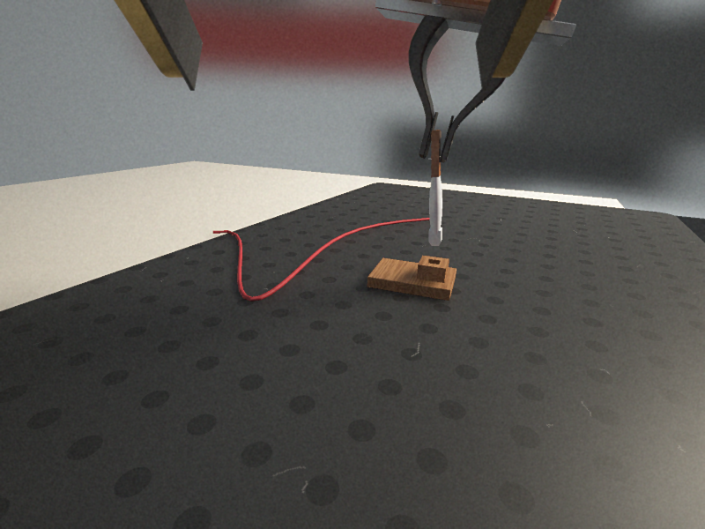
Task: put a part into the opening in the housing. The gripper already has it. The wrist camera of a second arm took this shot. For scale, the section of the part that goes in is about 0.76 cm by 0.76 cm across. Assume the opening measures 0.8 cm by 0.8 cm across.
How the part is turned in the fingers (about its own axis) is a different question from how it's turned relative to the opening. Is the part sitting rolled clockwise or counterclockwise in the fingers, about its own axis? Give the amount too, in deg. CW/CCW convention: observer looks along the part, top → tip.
Unclear from this view: somewhere between 19 degrees clockwise and 20 degrees counterclockwise. A closer look or another angle would help.
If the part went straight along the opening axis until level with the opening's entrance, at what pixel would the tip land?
[433, 261]
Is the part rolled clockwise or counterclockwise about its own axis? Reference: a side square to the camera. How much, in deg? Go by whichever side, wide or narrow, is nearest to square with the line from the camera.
Unclear from this view: somewhere between 36 degrees clockwise and 4 degrees counterclockwise. I'd look again from closer, or from another side.
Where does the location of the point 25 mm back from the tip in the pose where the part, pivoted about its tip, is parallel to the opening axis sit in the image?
[439, 207]
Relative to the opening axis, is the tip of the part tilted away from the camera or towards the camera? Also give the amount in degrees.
1 degree towards
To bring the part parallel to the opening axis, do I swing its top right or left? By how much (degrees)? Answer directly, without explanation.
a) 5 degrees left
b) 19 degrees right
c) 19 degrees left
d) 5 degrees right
d
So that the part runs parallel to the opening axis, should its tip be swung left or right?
Left
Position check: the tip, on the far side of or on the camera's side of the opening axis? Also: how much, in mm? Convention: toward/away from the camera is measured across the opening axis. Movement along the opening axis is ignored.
0.0 mm
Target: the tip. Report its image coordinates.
[435, 244]
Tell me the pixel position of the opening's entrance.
[433, 261]
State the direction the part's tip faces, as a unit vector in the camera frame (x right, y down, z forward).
[0.07, 0.93, 0.35]
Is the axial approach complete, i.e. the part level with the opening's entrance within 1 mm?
No
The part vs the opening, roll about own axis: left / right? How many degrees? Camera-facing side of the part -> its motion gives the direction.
Can't tell exactly from this view: somewhere between 14 degrees left and 26 degrees right. A closer look or another angle would help.
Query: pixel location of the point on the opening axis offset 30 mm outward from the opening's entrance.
[438, 218]
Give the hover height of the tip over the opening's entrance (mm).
11.9
